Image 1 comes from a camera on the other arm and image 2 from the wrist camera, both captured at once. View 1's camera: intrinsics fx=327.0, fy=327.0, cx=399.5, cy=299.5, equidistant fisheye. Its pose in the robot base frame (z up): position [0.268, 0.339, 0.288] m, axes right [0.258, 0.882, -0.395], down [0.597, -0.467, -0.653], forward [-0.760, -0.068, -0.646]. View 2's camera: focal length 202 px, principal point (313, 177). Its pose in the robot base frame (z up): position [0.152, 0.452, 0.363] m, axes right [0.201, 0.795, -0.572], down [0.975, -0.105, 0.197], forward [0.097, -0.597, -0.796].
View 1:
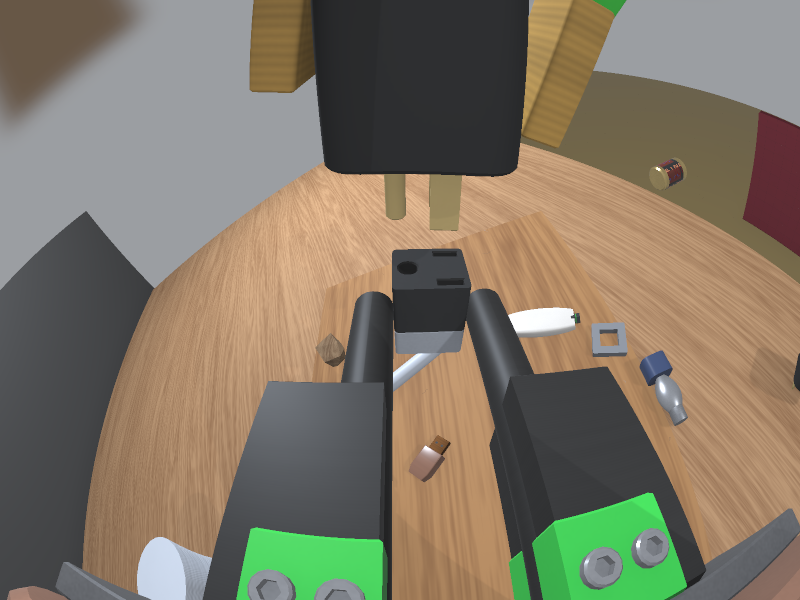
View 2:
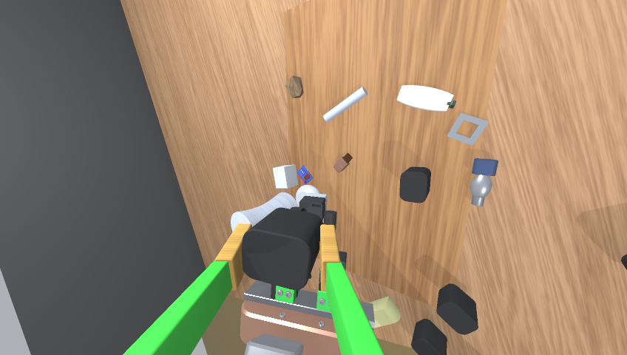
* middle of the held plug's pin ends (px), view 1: (420, 217)
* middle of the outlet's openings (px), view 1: (429, 267)
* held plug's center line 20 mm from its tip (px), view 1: (421, 133)
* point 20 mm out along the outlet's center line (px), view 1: (431, 200)
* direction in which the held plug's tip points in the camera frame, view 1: [0.02, 0.77, 0.64]
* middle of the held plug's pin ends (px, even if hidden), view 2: (301, 222)
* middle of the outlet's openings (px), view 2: (310, 212)
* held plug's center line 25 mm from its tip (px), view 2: (291, 236)
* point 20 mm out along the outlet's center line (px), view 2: (304, 222)
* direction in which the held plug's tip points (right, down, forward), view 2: [0.22, -0.16, 0.96]
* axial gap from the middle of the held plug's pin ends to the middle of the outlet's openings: 16.4 mm
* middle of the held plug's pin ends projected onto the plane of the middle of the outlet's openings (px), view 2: (307, 214)
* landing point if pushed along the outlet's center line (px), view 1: (419, 271)
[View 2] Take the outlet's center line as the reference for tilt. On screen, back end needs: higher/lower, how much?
Lower, 3°
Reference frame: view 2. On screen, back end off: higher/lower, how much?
Higher, 3°
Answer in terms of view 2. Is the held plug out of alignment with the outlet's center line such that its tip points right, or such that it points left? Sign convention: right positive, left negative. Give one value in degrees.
0
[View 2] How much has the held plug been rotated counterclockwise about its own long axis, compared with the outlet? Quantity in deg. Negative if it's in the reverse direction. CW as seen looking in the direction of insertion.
-4
